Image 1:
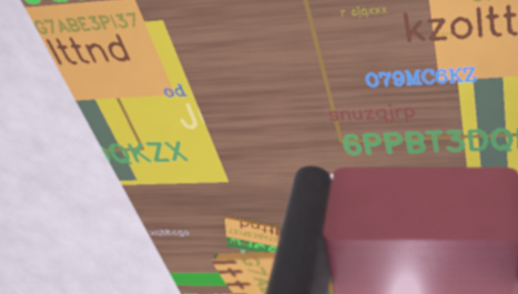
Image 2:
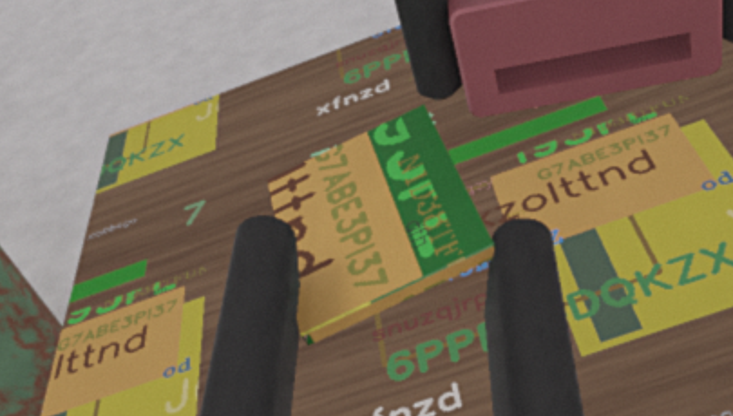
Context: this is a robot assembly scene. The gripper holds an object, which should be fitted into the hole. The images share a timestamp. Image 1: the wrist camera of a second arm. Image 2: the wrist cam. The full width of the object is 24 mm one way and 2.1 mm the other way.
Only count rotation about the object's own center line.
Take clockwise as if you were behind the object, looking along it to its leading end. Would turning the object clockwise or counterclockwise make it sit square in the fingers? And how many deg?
Clockwise, 23°

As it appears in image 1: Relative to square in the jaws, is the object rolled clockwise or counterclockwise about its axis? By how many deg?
Clockwise, 23°

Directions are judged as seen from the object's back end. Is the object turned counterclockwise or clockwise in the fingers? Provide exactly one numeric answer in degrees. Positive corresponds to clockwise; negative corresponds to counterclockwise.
-23

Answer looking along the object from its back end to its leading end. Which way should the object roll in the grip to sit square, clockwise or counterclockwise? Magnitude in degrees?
Clockwise, 23°
